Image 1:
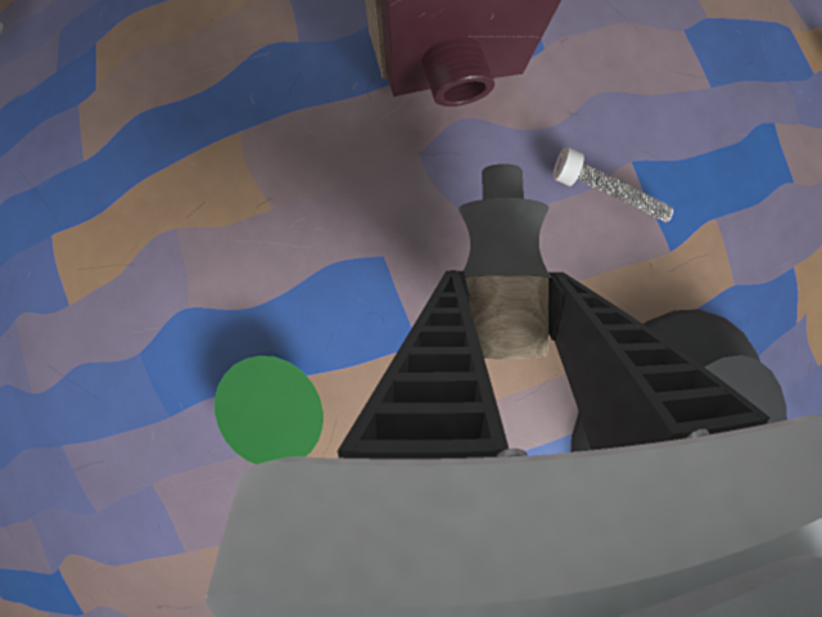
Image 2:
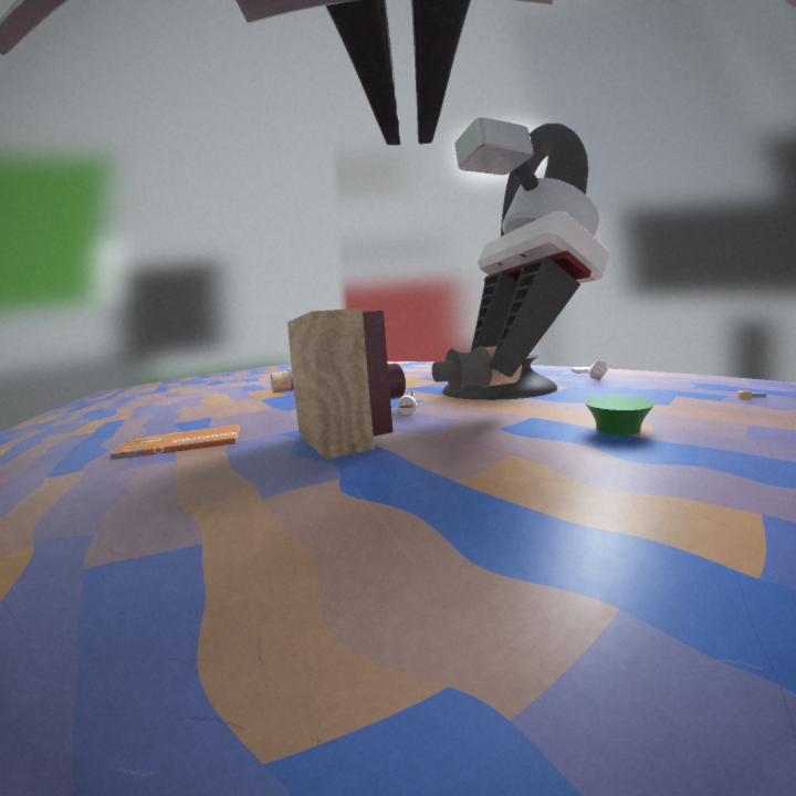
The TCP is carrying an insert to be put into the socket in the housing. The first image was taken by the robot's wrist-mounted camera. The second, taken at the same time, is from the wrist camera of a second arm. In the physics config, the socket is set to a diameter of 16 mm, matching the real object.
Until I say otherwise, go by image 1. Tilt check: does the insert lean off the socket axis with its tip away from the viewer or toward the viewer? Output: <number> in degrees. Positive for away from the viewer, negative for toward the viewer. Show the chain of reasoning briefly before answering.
If it were straight, the insert would be seen about 76° from end-on
It's seen about 72° from end-on
Its rear end leans 76 - 72 = 4° toward the viewer, so its tip points away from the viewer
Final answer: 4
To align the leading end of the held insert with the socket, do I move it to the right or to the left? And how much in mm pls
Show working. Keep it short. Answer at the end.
Tip at (502, 170), socket at (464, 92)
Gap along the axis ≈ 31.8 mm
Pushed straight in, it lands at (475, 88)
Its miss has a component of 11.5 px to the right
Scale that way ≈ 2.79 px/mm
Offset = 11.5 / 2.79 = 4.1 mm
Final answer: 4.1 mm left
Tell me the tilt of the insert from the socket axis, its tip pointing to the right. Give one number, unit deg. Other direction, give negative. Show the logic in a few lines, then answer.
Tip at (502, 170)
50 mm back along its center line: (505, 318)
If it were straight, that would be at (540, 313)
The difference has a component of 34.8 px to the left
At about 3.0 px/mm, that's 34.8 / 3.0 = 11.6 mm
Its rear end leans asin(11.6 / 50) = 13° that way, so its tip points to the right
Final answer: 13
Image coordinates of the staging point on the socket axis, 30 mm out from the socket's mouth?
(489, 168)
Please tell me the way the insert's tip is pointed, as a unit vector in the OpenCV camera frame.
[0.00, -1.00, 0.00]
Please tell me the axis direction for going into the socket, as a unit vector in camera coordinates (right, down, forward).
[-0.25, -0.97, -0.01]
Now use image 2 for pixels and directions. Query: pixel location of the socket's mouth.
(397, 380)
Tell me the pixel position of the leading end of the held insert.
(434, 372)
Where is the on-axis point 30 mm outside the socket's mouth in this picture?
(436, 375)
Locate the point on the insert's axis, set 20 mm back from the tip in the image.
(461, 369)
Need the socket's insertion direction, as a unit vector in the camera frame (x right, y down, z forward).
[-0.88, 0.14, -0.46]
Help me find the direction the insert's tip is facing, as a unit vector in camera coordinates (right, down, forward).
[-0.96, 0.13, -0.23]
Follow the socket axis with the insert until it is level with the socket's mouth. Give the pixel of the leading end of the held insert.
(394, 377)
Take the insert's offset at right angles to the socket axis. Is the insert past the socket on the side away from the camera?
Yes
